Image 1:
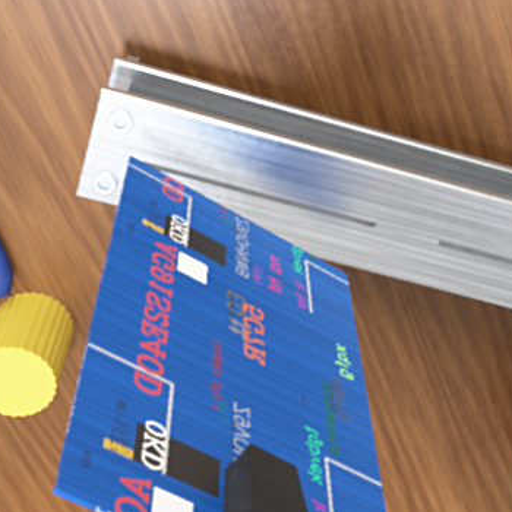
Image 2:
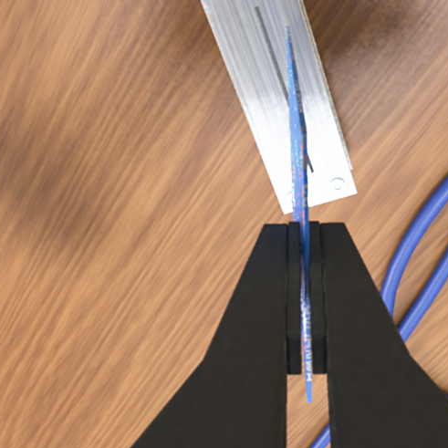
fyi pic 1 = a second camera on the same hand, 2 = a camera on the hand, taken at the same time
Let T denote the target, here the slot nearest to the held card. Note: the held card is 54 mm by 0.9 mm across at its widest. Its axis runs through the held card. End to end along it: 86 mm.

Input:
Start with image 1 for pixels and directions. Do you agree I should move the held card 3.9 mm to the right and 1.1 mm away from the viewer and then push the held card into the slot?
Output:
Not yet. Swing the held card's rear end 3 deg toward the viewer, pivoting on its tip. Twist it 17 deg anticlockwise, as seen from its rear end. Then make that move, and push it straight in.
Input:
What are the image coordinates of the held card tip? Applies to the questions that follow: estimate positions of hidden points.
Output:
(241, 217)
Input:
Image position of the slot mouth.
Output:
(259, 194)
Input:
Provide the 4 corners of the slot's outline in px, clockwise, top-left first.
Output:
(146, 161), (371, 222), (369, 226), (144, 166)
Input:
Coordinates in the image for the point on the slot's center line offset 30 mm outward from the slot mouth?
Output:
(259, 266)
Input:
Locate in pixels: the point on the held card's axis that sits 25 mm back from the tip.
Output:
(241, 289)
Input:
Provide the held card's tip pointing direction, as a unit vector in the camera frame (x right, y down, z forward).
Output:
[-0.01, -0.48, 0.88]
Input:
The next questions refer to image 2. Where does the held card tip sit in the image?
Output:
(290, 123)
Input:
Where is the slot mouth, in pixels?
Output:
(286, 96)
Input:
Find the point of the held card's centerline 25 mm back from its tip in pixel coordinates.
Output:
(293, 154)
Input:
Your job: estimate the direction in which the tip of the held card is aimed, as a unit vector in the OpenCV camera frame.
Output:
[-0.04, -0.52, 0.85]
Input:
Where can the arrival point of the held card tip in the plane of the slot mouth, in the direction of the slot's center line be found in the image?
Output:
(291, 108)
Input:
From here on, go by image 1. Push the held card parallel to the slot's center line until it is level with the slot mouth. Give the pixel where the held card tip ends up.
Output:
(242, 190)
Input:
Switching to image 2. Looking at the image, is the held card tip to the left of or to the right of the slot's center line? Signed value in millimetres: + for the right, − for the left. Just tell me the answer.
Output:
1.4
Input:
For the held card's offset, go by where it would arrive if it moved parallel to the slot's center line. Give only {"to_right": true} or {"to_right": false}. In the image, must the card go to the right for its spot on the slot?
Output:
{"to_right": false}
